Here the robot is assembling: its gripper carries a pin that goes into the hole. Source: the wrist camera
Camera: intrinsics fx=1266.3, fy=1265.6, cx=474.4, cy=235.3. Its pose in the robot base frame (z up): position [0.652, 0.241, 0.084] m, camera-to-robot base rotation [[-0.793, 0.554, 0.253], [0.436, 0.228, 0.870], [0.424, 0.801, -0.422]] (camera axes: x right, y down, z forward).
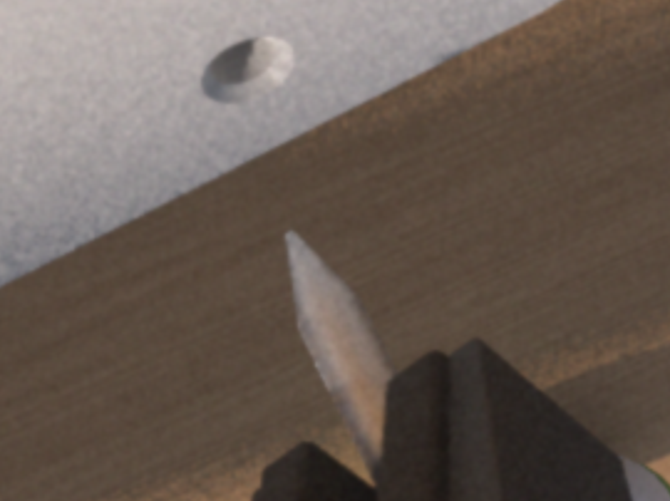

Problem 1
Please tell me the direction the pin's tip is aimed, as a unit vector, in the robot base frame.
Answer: [0.04, 0.01, -1.00]
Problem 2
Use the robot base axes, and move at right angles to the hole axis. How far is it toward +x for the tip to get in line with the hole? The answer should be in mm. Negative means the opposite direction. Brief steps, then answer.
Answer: Move to the right ≈ 2.6 mm, along [-0.92, 0.40, 0.00]
Move further from the camera ≈ -3.7 mm, along [0.40, 0.92, 0.00]
x: 2.6 × -0.92 + -3.7 × 0.4 = -3.9 mm
Answer: -3.9
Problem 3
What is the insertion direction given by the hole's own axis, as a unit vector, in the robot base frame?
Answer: [0.00, 0.00, -1.00]
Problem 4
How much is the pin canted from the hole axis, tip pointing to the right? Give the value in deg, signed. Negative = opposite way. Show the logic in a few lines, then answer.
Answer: Tip at (290, 234)
10 mm back along its center line: (336, 327)
If it were straight, that would be at (333, 330)
The difference has a component of 3.9 px to the right
At about 12.08 px/mm, that's 3.9 / 12.08 = 0.3 mm
Its back end leans asin(0.3 / 10) = 2° that way, so its tip points to the left
Answer: -2
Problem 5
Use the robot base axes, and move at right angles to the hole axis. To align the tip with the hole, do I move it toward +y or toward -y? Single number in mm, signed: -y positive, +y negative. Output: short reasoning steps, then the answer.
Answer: Move to the right ≈ 2.6 mm, along [-0.92, 0.40, 0.00]
Move further from the camera ≈ -3.7 mm, along [0.40, 0.92, 0.00]
y: 2.6 × 0.4 + -3.7 × 0.92 = -2.4 mm
Answer: 2.4
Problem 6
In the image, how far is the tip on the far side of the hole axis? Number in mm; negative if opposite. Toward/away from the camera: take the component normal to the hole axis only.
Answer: 3.7
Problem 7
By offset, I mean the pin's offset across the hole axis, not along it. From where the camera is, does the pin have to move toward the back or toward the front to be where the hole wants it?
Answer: front
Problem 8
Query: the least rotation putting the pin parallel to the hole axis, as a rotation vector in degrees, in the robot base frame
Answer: [0, 2, 0]
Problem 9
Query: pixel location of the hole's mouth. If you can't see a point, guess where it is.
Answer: (248, 71)
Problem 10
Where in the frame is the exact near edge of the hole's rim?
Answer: (239, 51)
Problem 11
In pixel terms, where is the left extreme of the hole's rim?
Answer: (215, 85)
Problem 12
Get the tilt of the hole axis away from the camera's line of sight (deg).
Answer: 54
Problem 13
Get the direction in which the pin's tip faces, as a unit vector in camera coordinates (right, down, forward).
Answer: [-0.45, -0.78, 0.44]
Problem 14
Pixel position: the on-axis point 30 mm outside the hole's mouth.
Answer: (380, 353)
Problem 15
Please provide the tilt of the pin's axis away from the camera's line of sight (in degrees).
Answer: 60
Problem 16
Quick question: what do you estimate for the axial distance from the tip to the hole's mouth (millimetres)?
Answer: 14.8
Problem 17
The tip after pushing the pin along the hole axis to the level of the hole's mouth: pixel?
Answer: (231, 105)
